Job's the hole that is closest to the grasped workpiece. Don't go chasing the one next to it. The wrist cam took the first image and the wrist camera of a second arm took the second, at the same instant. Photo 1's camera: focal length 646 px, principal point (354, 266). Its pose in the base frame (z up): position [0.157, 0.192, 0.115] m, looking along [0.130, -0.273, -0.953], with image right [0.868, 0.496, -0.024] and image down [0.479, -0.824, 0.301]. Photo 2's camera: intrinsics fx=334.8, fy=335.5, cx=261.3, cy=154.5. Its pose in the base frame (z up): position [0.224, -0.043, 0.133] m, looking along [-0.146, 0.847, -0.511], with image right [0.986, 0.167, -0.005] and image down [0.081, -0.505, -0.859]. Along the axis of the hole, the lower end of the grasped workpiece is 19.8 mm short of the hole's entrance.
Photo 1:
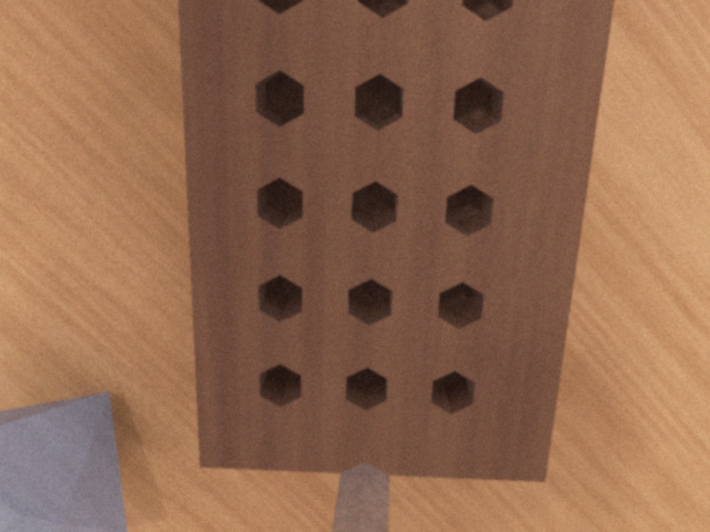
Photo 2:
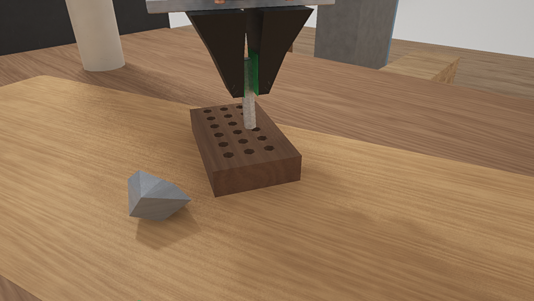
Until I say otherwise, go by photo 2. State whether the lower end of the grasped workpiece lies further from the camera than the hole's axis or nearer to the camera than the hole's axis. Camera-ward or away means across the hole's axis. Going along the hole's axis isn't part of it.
Nearer
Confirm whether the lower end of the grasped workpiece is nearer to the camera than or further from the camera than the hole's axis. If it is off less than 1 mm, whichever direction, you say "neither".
Nearer
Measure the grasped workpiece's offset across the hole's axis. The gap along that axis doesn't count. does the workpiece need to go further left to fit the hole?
yes
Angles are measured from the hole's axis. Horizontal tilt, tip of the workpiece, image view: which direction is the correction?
Left
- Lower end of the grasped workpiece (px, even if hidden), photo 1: (364, 485)
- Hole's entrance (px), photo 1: (366, 389)
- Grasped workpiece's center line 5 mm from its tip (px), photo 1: (362, 508)
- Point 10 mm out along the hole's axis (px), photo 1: (366, 421)
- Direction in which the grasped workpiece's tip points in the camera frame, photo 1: [0.06, -0.28, 0.96]
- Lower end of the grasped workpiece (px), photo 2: (250, 127)
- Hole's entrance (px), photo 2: (249, 151)
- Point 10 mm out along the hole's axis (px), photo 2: (248, 138)
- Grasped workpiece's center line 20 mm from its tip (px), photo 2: (247, 97)
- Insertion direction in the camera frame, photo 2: [0.01, 0.86, 0.51]
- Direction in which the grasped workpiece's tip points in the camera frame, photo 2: [0.05, 0.86, 0.50]
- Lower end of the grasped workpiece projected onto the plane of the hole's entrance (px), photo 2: (250, 154)
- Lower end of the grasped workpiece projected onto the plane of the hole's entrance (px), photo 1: (365, 410)
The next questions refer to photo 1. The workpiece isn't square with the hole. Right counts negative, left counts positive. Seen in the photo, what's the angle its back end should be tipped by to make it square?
-2°
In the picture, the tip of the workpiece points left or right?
right
